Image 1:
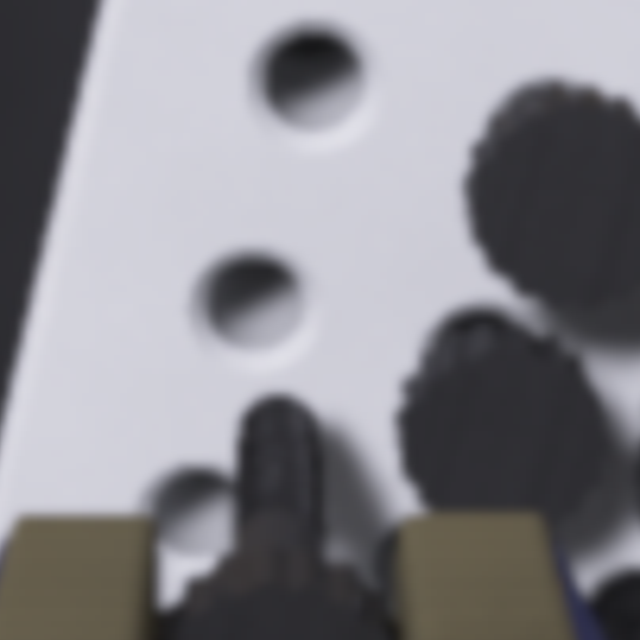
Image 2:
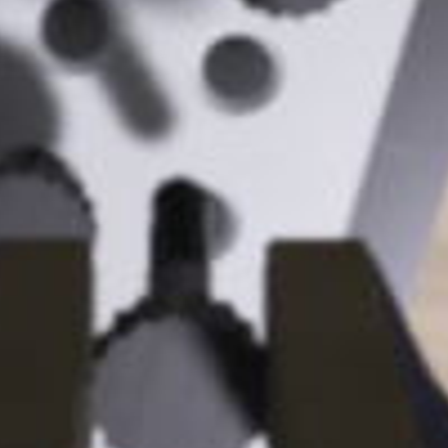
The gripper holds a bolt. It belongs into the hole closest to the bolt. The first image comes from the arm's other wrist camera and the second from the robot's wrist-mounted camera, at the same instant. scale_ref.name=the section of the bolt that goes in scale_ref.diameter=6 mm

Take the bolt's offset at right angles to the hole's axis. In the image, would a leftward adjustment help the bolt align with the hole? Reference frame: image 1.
Yes

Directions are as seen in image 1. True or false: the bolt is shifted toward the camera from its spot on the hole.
False

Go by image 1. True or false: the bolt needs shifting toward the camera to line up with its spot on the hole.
True
